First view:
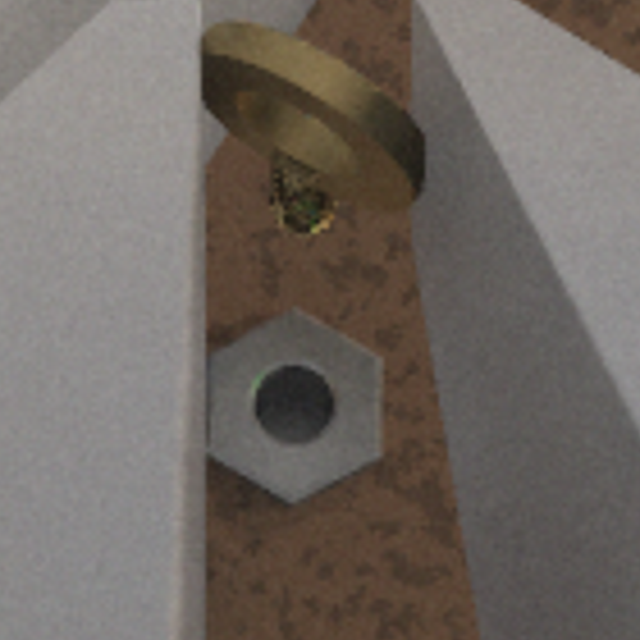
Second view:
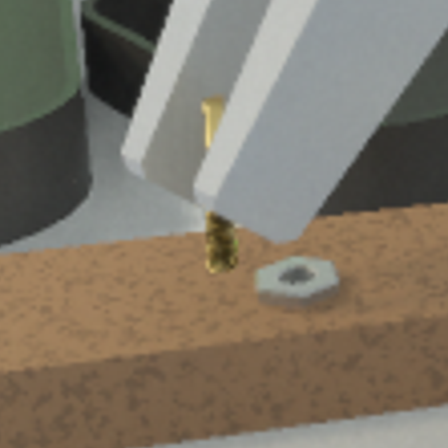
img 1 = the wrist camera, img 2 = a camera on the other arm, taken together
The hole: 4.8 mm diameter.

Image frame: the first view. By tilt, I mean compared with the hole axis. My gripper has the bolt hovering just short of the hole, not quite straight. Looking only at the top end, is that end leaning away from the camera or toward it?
Toward the camera.

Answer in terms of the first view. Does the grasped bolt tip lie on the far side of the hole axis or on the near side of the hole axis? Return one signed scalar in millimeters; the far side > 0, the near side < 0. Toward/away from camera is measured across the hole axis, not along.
10.8

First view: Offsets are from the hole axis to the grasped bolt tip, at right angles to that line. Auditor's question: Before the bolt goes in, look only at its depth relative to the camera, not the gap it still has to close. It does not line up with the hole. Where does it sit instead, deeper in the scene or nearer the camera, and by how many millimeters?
Deeper in the scene, 10.8 mm
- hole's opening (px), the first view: [293, 402]
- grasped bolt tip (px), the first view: [303, 205]
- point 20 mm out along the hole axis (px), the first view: [299, 300]
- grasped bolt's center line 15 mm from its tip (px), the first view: [309, 119]
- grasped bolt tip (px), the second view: [223, 267]
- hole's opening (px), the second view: [296, 274]
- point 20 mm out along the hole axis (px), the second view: [286, 133]
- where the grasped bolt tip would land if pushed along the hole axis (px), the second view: [226, 301]
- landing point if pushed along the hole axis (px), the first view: [302, 232]
